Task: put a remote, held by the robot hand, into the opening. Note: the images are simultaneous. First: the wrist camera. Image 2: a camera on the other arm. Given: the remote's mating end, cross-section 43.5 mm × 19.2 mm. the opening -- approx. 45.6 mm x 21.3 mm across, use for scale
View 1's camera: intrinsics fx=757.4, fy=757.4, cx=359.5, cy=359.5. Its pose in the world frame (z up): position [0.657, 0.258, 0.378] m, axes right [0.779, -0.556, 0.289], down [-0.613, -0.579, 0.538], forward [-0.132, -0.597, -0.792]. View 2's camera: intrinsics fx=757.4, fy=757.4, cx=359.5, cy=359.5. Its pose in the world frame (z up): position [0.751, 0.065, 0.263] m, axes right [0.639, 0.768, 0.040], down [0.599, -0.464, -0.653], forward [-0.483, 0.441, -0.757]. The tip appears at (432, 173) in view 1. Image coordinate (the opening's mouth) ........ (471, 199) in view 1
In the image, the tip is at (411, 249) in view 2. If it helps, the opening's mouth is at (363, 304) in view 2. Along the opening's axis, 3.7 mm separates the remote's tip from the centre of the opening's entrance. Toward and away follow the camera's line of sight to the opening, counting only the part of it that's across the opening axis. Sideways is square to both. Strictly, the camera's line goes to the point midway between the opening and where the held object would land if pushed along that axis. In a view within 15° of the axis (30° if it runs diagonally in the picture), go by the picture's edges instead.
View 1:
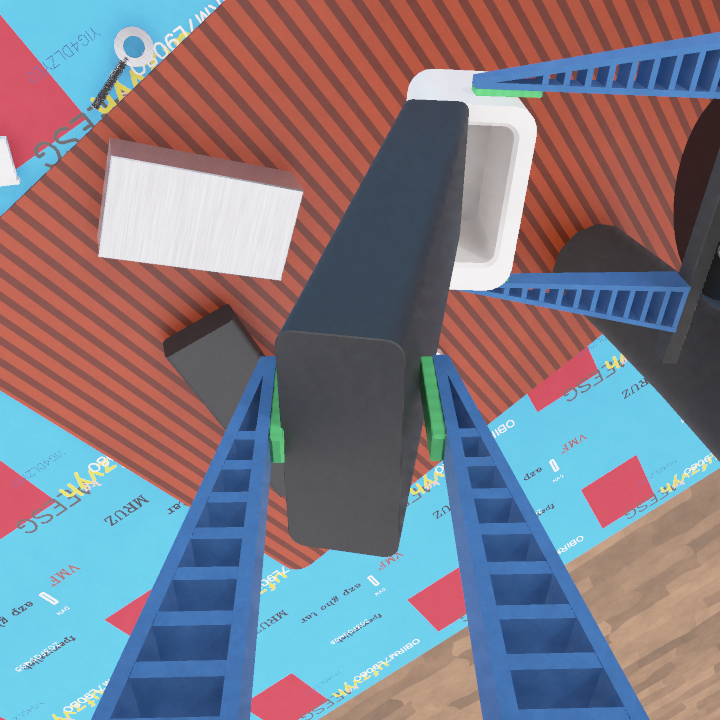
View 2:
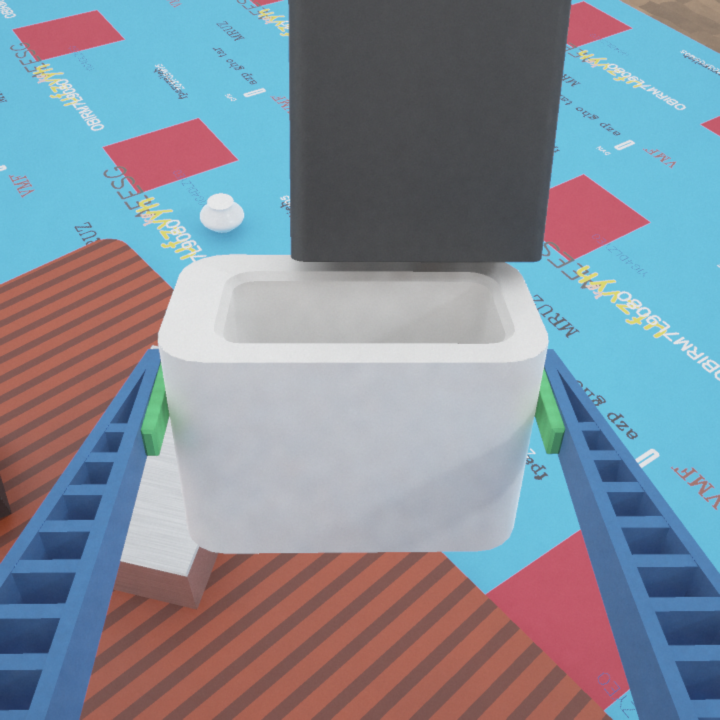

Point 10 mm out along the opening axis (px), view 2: (365, 250)
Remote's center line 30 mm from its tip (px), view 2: (420, 71)
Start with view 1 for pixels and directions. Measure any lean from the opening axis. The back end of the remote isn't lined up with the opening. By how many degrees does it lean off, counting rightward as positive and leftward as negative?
-11°
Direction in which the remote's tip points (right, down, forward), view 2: [-0.03, 0.93, 0.37]
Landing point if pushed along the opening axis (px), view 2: (410, 267)
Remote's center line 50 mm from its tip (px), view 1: (410, 240)
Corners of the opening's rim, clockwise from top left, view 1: (446, 125), (517, 128), (493, 265), (429, 263)
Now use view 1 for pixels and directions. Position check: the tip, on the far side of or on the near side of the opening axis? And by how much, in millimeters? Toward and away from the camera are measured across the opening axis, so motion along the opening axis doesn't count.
Near side, 14.0 mm
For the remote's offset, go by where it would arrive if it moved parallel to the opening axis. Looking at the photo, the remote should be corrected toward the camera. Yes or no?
No
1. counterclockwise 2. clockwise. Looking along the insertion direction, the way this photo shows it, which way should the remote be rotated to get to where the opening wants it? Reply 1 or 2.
2
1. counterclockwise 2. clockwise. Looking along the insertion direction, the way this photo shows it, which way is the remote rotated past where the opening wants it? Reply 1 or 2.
1
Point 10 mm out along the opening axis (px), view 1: (476, 211)
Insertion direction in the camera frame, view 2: [-0.02, 0.83, 0.56]
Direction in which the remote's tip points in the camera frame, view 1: [0.19, -0.53, 0.83]
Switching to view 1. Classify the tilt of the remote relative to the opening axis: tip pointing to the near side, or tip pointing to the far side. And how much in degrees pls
Far side, 6°
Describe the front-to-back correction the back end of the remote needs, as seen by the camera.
Leaning away from the camera
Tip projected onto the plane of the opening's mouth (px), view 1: (431, 169)
